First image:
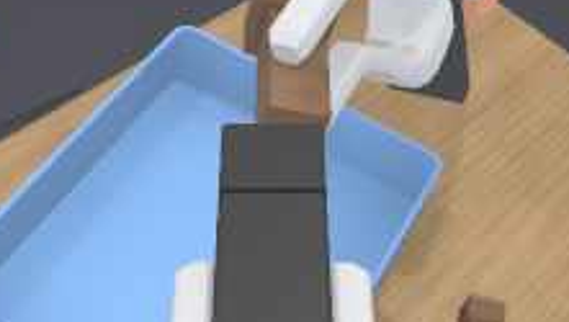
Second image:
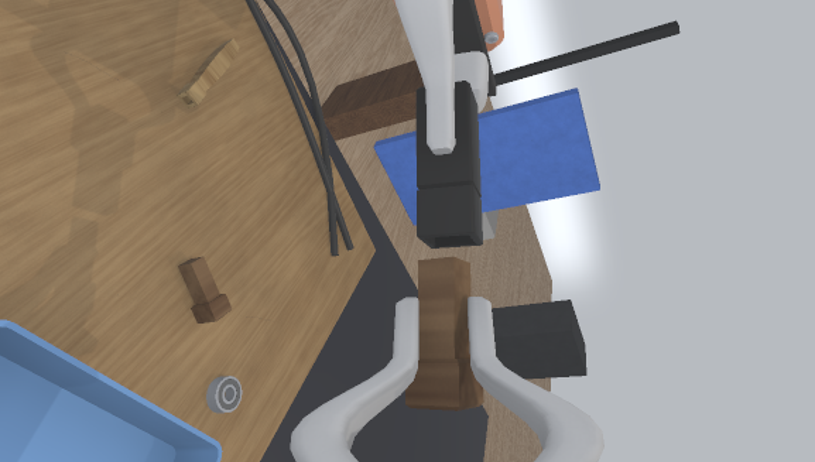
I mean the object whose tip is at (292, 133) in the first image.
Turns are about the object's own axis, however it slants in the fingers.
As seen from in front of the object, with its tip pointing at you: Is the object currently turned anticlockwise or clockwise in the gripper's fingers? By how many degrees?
27 deg clockwise
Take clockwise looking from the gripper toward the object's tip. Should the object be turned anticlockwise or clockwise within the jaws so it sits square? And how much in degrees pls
27 deg clockwise
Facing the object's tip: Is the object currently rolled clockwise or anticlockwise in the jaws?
Clockwise
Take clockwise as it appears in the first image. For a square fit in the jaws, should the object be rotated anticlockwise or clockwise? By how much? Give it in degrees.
27 deg anticlockwise
